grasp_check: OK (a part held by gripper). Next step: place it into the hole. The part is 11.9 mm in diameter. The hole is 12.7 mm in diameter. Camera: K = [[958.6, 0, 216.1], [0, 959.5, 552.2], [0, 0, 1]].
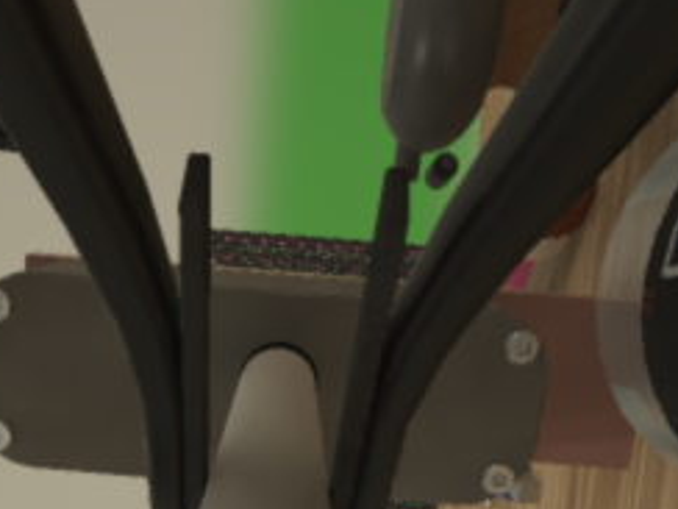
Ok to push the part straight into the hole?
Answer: Yes. It's lined up and straight, so push it straight in.
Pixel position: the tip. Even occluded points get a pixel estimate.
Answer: [277, 386]
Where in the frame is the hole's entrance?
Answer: [278, 382]
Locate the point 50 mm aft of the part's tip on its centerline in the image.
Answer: [269, 467]
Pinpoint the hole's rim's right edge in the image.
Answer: [318, 382]
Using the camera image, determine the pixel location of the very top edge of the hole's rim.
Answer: [279, 341]
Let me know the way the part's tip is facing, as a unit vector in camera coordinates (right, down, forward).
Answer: [0.08, -0.34, 0.94]
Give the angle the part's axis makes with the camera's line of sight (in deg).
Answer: 10.0°
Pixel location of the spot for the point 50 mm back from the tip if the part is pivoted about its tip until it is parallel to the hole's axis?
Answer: [269, 468]
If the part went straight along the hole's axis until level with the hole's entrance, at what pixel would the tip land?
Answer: [277, 383]
